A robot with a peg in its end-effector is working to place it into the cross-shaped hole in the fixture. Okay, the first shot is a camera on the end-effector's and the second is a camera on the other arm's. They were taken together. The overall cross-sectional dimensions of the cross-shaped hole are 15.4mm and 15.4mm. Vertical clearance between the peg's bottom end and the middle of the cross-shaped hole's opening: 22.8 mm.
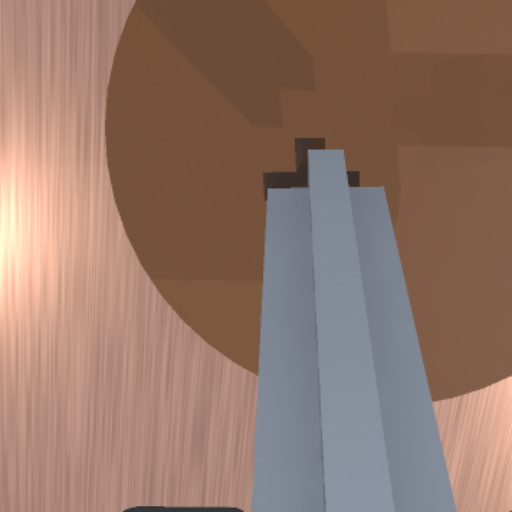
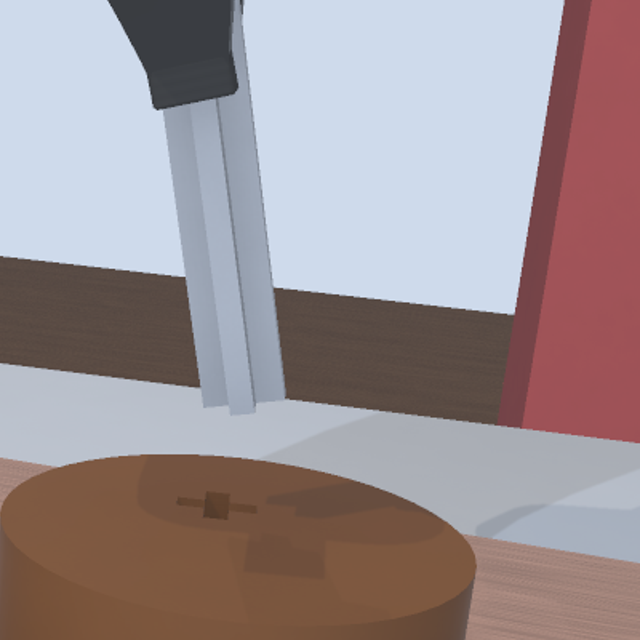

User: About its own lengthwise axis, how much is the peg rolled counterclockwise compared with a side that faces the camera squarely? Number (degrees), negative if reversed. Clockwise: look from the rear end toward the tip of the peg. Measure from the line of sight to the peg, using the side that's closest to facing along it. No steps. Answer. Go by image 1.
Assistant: -4
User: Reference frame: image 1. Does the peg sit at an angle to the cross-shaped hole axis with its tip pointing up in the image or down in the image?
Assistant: up
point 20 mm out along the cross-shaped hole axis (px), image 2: [227, 406]
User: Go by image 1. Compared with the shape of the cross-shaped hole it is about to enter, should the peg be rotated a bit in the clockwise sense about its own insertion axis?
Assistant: No
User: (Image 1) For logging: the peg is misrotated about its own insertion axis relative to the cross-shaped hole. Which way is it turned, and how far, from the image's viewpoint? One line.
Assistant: clockwise 2 degrees
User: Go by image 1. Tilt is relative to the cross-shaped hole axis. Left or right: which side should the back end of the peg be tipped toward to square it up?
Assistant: Left
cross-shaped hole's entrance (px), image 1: [311, 186]
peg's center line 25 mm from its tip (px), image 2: [228, 271]
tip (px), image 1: [326, 202]
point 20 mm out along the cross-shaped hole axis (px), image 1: [299, 219]
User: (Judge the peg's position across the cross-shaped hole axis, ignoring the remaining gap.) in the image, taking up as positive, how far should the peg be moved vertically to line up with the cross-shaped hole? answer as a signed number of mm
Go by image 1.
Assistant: -3.1 mm
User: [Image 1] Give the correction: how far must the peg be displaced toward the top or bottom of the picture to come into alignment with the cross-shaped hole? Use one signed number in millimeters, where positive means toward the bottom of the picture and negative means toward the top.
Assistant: +3.1 mm
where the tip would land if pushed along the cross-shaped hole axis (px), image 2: [231, 513]
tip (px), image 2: [244, 399]
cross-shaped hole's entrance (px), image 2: [216, 505]
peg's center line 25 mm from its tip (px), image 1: [335, 309]
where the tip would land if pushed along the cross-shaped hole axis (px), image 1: [335, 167]
